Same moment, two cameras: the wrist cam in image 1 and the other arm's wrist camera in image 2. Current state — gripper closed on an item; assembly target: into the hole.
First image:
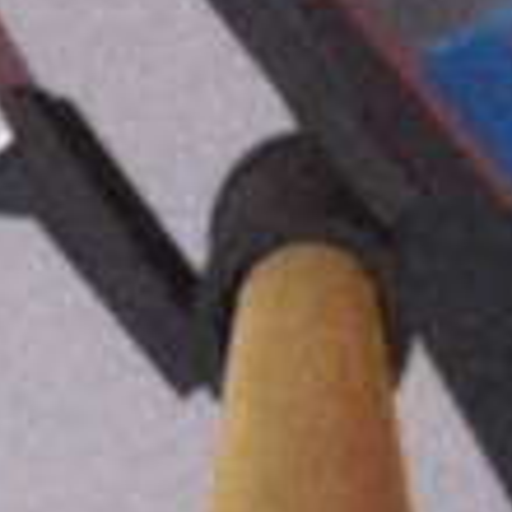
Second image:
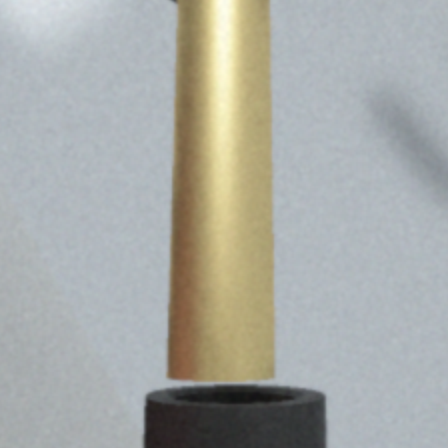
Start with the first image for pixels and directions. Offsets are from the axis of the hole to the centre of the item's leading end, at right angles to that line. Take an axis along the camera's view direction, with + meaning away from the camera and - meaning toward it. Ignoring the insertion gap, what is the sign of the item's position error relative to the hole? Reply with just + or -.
-

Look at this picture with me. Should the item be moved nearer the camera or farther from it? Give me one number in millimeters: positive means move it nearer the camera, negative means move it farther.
-2.1 mm
